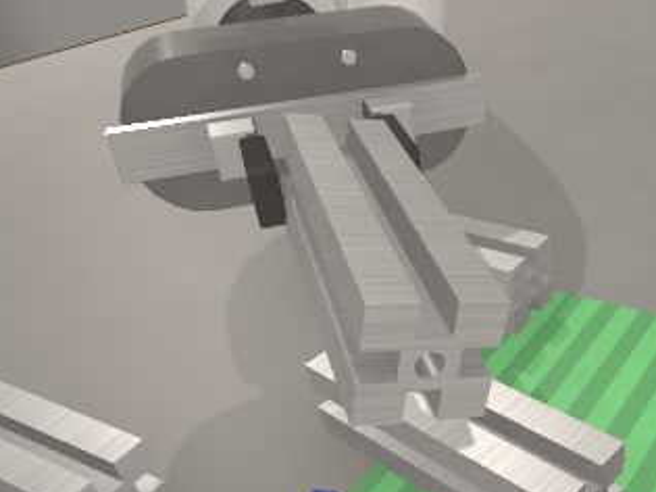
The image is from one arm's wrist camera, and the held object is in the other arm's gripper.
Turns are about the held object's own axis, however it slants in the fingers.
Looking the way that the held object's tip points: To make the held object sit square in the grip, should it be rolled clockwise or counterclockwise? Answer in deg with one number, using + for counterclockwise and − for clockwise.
-13
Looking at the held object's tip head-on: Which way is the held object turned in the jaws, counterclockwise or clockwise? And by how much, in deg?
Clockwise, 13°
